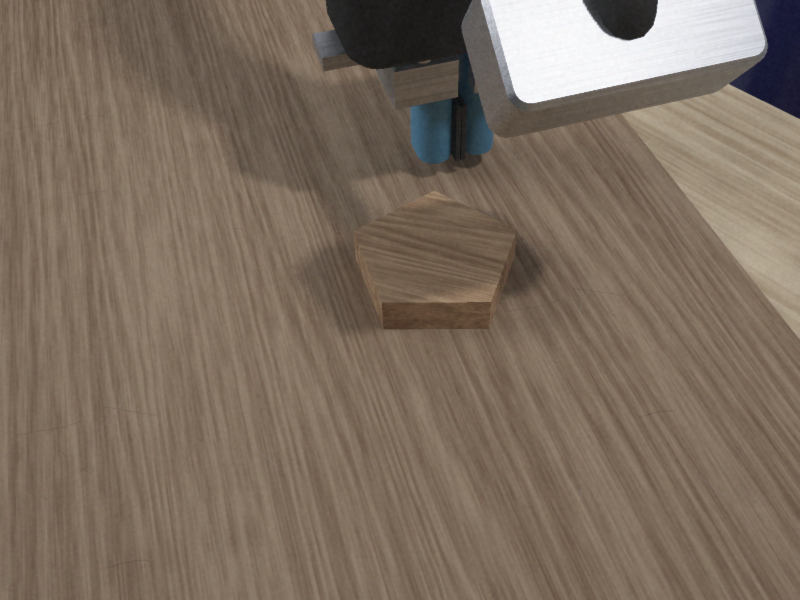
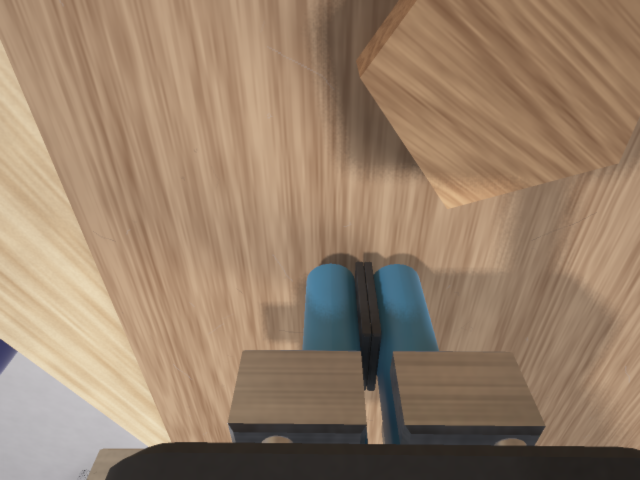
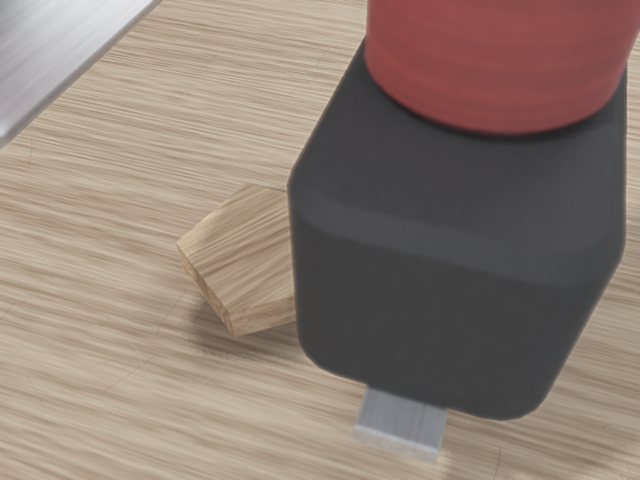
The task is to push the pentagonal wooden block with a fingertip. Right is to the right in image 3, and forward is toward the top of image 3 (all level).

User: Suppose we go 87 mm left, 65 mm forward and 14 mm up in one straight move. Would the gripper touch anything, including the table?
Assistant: Yes
